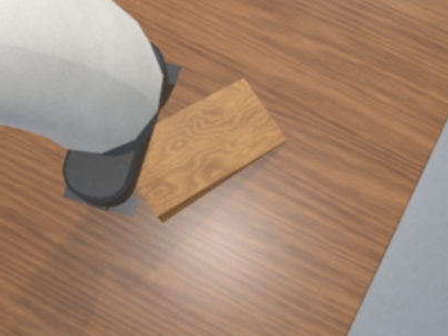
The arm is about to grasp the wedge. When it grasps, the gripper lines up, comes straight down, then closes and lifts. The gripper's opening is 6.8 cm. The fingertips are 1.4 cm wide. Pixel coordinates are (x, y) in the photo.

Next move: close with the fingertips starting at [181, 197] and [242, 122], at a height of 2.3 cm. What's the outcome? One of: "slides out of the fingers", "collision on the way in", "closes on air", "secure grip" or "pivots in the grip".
collision on the way in
